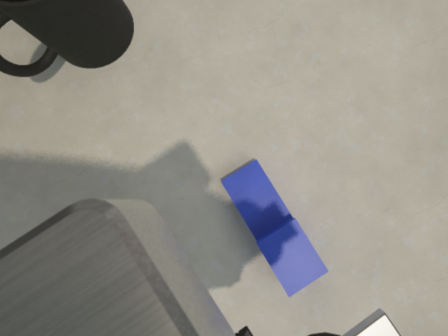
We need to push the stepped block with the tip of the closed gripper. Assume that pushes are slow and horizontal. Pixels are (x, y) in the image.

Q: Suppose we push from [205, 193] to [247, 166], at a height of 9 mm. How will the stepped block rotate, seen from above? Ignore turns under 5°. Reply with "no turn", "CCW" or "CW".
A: CW

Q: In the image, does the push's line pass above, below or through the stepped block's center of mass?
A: Above it

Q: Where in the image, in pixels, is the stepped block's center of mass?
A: [277, 234]

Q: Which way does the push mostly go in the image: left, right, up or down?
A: right
